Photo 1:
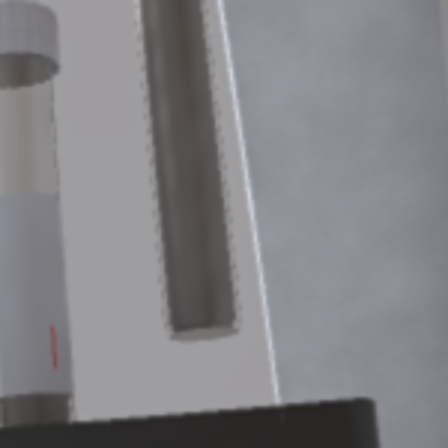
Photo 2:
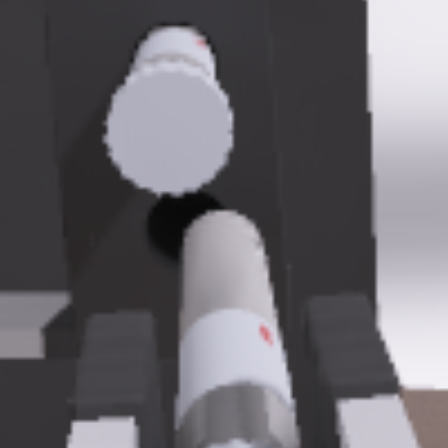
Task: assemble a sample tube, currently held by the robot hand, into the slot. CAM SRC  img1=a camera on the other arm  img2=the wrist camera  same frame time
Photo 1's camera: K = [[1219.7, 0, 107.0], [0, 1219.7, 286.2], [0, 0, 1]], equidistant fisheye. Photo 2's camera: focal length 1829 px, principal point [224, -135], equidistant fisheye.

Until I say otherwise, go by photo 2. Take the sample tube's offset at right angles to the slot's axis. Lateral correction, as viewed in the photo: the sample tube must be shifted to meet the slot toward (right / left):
Left
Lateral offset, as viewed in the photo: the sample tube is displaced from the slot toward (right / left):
Right
